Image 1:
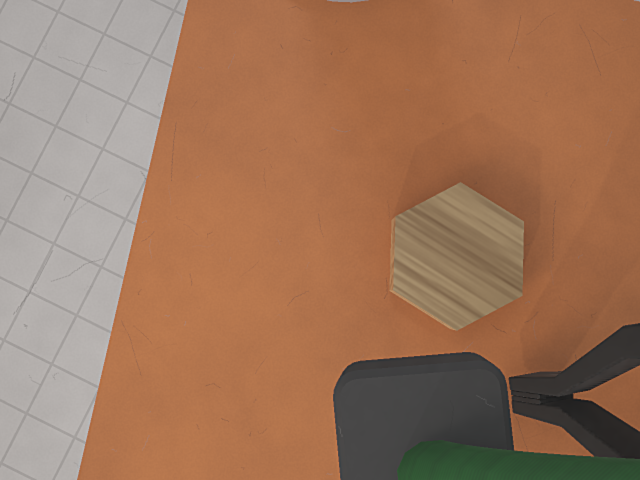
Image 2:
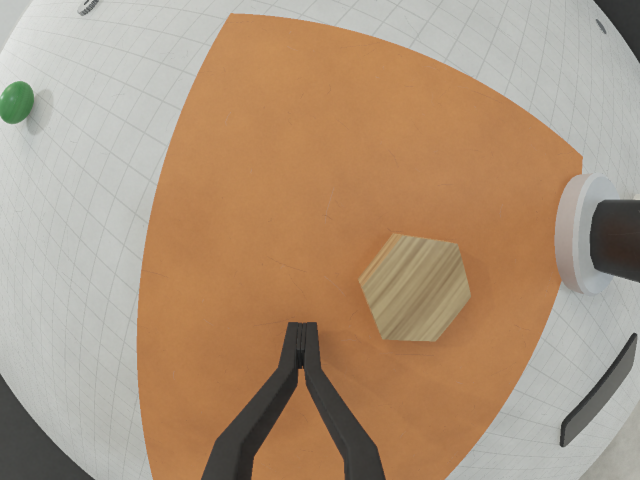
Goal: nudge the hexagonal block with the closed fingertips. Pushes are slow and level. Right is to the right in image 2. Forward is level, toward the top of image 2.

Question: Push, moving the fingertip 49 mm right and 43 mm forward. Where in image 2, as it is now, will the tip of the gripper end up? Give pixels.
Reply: [405, 246]

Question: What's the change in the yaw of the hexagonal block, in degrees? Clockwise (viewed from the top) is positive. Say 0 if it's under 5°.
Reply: 43
